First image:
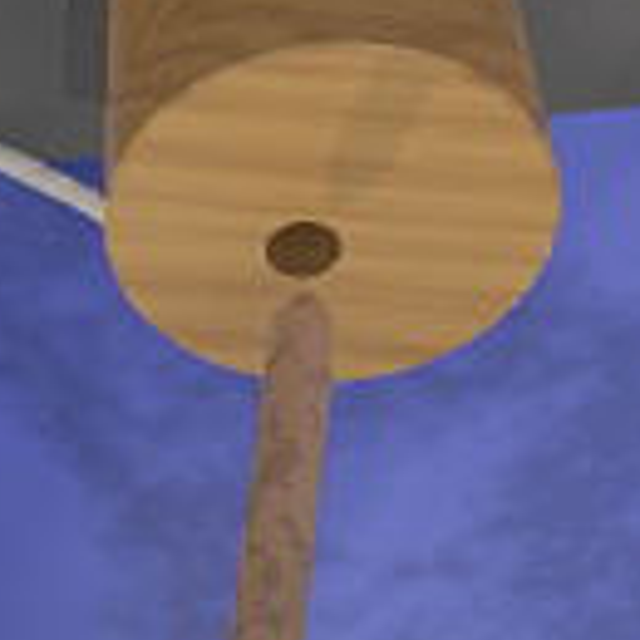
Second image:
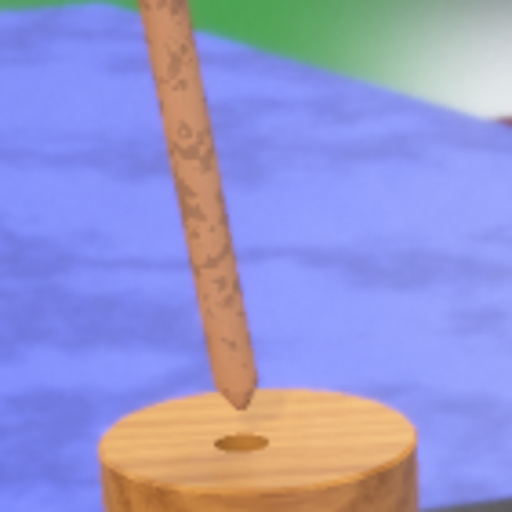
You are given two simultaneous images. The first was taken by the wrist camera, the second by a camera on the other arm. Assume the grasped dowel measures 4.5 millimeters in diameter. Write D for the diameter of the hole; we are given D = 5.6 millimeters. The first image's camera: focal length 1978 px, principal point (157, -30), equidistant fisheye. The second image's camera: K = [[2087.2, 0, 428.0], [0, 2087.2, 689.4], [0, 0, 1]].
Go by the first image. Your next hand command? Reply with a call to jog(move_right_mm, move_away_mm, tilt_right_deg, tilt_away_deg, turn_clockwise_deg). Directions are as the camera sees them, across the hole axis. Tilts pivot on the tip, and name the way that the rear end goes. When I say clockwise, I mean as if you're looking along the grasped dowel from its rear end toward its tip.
jog(0.1, -0.8, 8, -2, 0)
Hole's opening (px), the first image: (303, 249)
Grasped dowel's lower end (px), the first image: (306, 296)
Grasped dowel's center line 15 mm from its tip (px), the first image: (287, 462)
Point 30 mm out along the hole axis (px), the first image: (331, 584)
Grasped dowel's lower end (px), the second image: (241, 408)
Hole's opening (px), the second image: (241, 443)
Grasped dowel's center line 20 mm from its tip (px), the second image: (204, 216)
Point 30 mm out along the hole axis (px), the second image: (225, 144)
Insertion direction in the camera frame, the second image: [0.01, 0.90, 0.43]
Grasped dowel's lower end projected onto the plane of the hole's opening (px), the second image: (243, 445)
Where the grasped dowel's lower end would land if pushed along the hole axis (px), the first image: (303, 258)

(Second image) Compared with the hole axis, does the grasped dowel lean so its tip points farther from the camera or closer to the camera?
Farther

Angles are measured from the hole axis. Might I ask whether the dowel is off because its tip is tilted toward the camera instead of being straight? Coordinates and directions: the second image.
No
